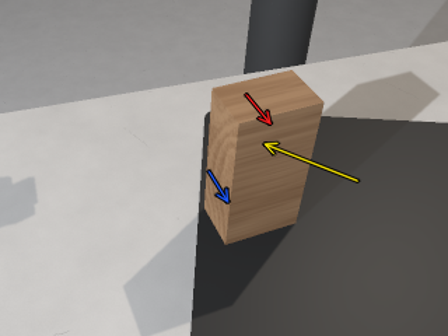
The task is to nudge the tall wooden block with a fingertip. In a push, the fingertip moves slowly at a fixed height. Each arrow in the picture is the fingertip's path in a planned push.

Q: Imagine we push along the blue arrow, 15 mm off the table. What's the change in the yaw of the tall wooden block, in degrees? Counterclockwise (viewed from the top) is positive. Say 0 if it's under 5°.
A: 24
